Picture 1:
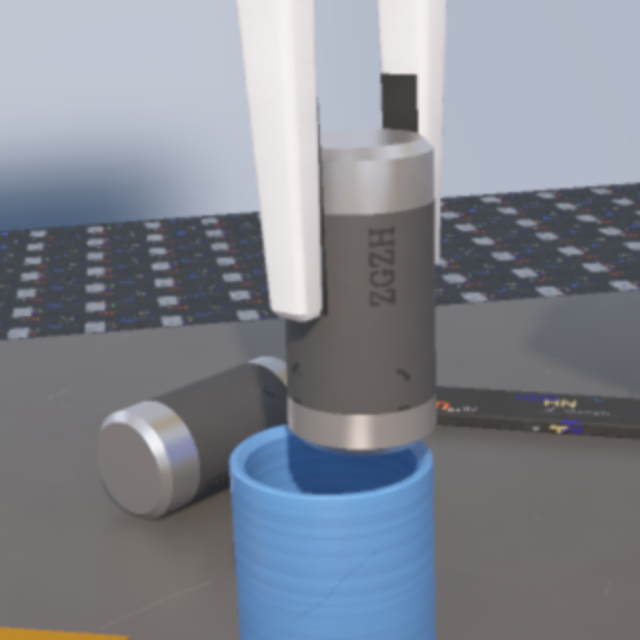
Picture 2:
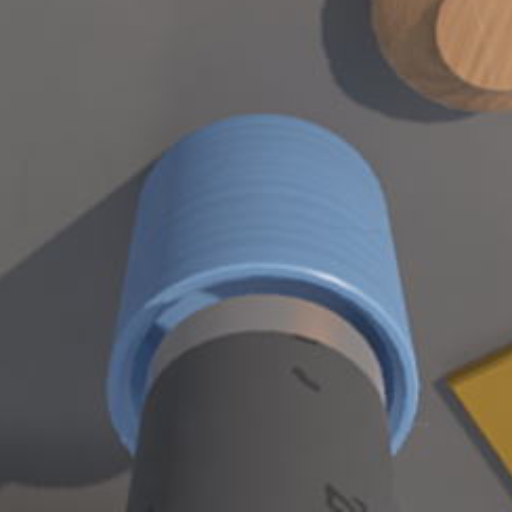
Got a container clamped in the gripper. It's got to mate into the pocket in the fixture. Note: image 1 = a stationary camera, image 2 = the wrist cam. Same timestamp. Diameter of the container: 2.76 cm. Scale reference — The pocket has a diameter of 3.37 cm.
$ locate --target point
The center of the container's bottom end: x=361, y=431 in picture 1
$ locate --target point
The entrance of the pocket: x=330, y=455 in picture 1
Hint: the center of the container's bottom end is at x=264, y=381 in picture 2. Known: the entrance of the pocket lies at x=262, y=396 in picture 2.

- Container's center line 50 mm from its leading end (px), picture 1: x=356, y=171
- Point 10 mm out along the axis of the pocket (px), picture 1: x=328, y=407
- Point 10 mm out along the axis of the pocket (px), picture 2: x=262, y=454
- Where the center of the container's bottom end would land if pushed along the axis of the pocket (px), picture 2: x=264, y=343
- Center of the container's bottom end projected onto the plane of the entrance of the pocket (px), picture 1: x=362, y=466

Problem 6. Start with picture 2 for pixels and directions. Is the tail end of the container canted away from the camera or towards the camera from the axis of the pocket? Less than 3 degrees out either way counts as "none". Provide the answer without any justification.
none

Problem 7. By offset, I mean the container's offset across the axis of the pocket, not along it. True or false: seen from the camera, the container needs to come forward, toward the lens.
False

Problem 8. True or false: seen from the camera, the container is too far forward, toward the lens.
True

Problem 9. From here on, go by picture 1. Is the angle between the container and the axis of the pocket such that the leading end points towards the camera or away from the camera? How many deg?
Towards, 1 degree

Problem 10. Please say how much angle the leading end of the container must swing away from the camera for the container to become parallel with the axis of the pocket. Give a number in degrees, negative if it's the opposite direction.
1
